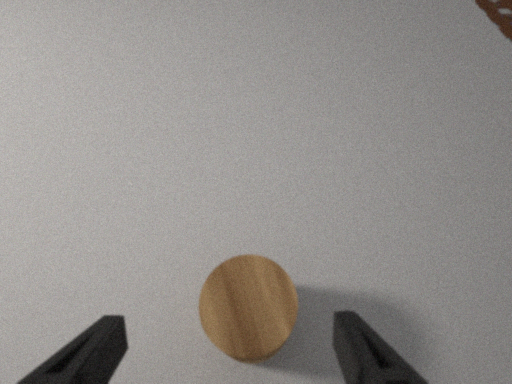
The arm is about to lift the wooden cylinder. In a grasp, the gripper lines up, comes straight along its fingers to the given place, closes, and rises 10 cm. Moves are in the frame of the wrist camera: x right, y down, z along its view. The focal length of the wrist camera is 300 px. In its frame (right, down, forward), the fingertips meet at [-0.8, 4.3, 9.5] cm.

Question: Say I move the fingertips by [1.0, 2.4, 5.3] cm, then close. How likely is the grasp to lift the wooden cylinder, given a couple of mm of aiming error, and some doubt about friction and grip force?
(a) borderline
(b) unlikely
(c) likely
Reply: c
